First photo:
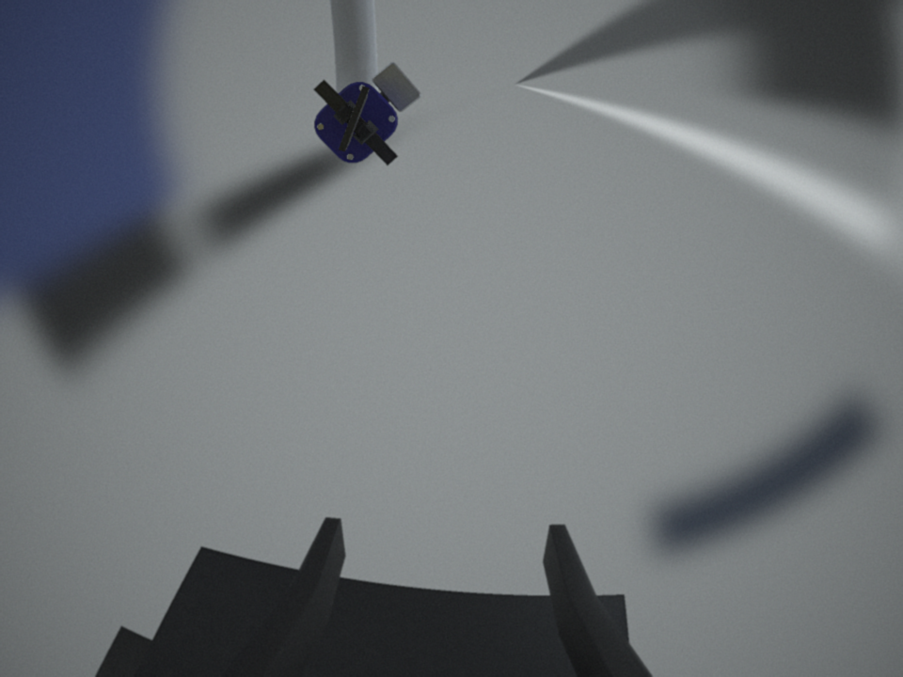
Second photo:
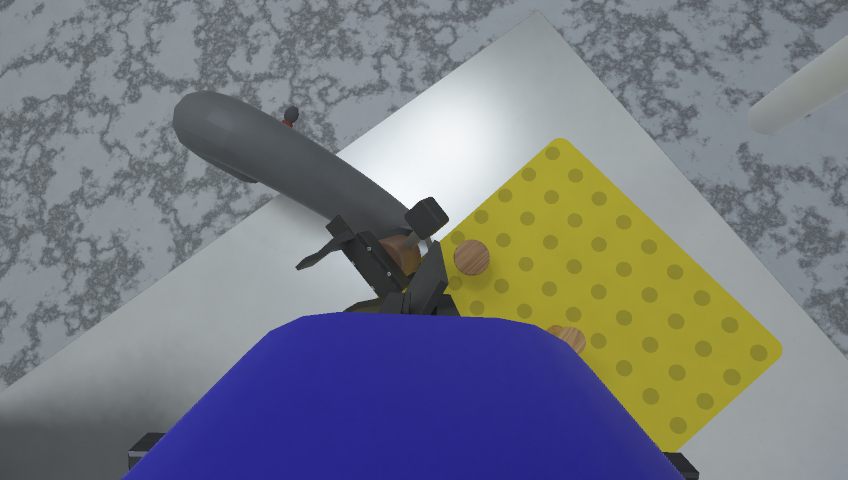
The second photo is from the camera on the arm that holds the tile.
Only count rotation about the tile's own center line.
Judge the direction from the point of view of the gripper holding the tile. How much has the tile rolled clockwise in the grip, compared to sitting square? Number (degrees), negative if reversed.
27

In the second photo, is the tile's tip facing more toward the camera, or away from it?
away

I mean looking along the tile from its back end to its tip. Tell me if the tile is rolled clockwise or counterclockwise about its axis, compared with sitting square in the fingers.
clockwise

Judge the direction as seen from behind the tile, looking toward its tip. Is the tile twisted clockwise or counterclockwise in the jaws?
clockwise
